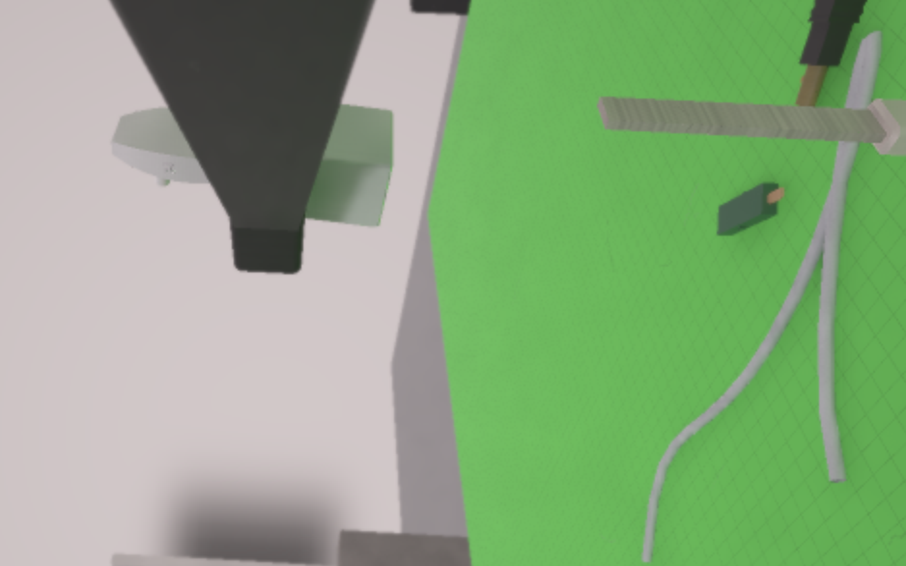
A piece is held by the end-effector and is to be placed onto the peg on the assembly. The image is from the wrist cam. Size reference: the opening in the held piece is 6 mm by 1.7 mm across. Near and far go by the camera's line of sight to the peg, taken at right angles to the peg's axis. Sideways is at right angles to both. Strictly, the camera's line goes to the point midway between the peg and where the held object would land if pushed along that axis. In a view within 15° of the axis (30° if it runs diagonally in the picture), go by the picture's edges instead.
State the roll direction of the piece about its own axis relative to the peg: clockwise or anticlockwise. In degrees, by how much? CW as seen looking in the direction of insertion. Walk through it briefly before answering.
Across its leading end, its midline runs from (379, 199) to (393, 136)
Matched to the peg, that would run from (379, 198) to (393, 136)
So it's rolled about 1° anticlockwise
Final answer: Anticlockwise, 1 degree

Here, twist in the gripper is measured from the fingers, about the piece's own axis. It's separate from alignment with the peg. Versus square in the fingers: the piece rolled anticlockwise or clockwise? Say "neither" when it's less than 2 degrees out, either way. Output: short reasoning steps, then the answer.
Across its leading end, its midline runs from (379, 199) to (393, 136)
Square in the fingers, that would run from (379, 189) to (392, 146)
So it's rolled about 22° anticlockwise
Final answer: Anticlockwise

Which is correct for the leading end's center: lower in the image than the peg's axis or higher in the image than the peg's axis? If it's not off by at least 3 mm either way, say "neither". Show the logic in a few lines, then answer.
Leading end at (385, 168), peg at (602, 112)
Gap along the axis ≈ 26.0 mm
Pushed straight on, it lands at (567, 178)
Its miss has a component of 67.4 px toward the bottom of the picture
Scale that way ≈ 7.98 px/mm
Offset = 67.4 / 7.98 = 8.4 mm
Final answer: Lower

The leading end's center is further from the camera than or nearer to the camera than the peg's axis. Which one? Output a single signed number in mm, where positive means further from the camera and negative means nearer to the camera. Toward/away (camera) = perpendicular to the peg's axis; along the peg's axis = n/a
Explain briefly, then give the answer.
Leading end at (385, 168), peg at (602, 112)
Gap along the axis ≈ 26.0 mm
Pushed straight on, it lands at (567, 178)
Its miss has a component of 22.9 px further from the camera
Scale that way ≈ 2.5 px/mm
Offset = 22.9 / 2.5 = 9.2 mm
Final answer: +9.2

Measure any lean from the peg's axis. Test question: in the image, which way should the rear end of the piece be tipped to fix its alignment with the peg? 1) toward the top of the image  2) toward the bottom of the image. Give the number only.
2

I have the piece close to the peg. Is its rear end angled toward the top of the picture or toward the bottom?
Top

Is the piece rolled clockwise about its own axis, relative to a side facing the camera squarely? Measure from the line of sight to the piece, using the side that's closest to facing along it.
Yes

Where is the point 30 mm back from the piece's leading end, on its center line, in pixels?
(178, 142)

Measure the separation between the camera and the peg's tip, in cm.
11.5 cm

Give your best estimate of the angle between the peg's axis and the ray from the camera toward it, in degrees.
71 degrees

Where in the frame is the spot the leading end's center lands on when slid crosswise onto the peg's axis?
(399, 102)
